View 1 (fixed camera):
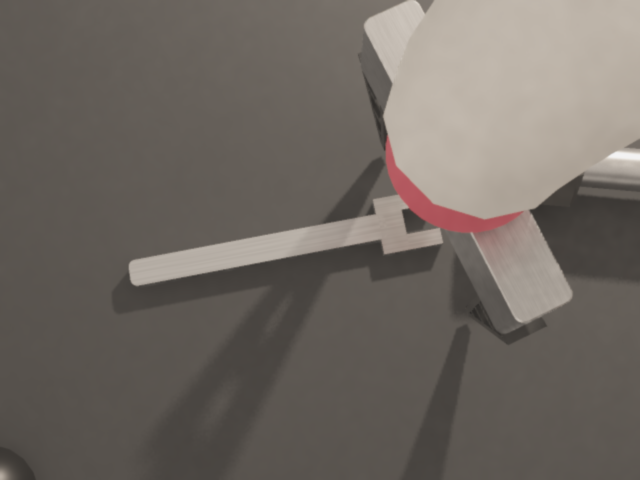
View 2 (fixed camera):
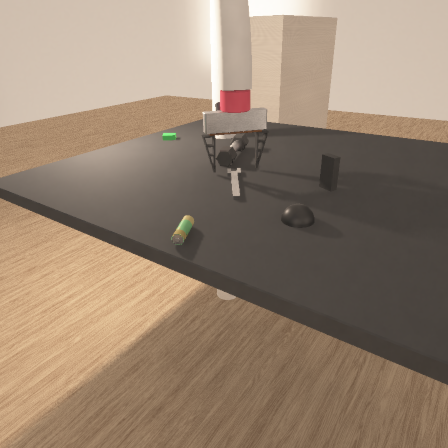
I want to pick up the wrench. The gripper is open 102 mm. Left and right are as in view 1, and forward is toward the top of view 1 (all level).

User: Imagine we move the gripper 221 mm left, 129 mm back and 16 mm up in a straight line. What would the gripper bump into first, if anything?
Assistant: Nothing
